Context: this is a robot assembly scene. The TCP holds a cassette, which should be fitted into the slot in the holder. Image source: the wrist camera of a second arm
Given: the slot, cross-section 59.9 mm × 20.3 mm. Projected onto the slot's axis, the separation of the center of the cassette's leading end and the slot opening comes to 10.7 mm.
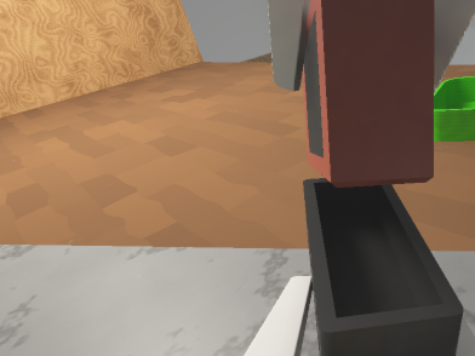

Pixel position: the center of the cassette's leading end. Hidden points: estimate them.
(354, 172)
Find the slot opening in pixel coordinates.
(362, 228)
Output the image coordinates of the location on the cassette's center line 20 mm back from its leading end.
(351, 91)
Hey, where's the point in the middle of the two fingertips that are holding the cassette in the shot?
(345, 104)
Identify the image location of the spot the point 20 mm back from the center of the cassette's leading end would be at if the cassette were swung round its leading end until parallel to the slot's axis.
(353, 92)
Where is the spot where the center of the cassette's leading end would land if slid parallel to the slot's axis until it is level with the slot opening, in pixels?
(355, 209)
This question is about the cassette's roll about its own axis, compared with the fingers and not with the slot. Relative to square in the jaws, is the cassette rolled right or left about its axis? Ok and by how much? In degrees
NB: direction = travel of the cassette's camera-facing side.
24 degrees right
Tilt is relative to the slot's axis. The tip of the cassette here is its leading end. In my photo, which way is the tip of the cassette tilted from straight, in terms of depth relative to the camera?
Toward the camera
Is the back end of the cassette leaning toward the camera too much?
No
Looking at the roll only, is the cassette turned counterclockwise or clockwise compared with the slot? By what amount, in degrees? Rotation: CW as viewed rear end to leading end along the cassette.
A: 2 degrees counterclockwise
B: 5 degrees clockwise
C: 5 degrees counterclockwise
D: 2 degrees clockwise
A
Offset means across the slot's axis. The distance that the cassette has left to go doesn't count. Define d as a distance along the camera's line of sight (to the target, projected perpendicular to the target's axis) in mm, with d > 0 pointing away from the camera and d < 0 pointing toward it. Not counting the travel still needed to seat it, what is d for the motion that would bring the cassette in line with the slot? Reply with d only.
-10.3
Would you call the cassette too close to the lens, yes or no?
No
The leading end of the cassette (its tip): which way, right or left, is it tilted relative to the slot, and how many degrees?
Right, 2°
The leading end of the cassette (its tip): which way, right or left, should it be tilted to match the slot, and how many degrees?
Left, 2°
